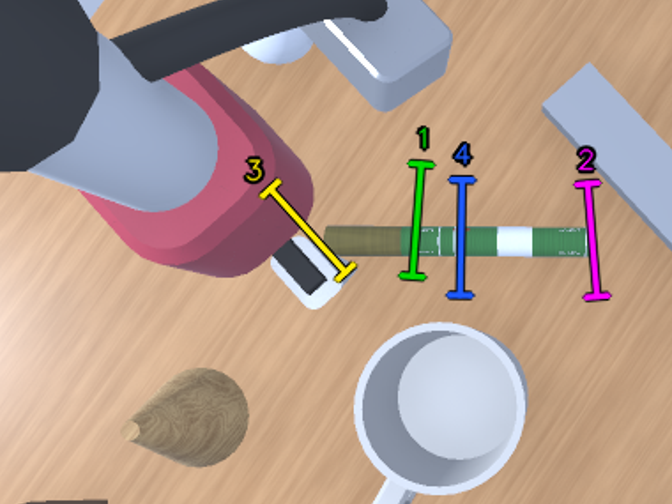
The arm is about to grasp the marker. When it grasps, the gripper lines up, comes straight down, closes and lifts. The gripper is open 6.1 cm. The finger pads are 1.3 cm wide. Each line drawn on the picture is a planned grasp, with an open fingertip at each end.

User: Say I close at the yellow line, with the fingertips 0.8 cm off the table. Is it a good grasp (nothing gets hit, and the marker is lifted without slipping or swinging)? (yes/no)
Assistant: no
